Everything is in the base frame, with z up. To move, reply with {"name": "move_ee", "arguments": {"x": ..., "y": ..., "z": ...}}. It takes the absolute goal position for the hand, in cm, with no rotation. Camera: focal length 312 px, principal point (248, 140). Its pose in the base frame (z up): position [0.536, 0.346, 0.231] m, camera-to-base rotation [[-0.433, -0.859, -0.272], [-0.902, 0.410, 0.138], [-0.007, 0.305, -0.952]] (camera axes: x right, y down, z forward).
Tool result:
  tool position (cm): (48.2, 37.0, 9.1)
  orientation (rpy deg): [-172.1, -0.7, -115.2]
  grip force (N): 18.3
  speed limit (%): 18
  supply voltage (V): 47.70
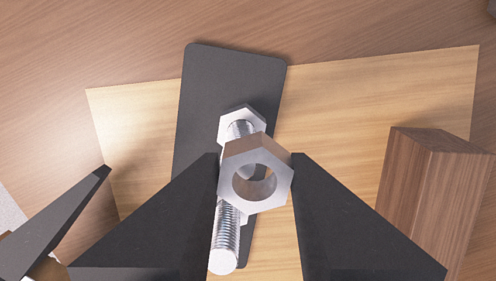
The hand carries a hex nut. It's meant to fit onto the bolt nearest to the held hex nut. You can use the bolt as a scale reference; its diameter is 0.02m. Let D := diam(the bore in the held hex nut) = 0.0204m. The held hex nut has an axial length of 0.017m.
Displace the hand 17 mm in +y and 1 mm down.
{"name": "move_ee", "arguments": {"x": 48.2, "y": 38.7, "z": 9.0}}
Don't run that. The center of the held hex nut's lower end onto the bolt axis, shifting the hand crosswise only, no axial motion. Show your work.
Now at (48.2, 37.0, 9.1)
Move by (0.0, 0.9, 0.0)
x: 48.2 + 0.0 = 48.2
y: 37.0 + 0.9 = 37.9
z: 9.1 + 0.0 = 9.1
Answer: {"name": "move_ee", "arguments": {"x": 48.2, "y": 37.9, "z": 9.1}}
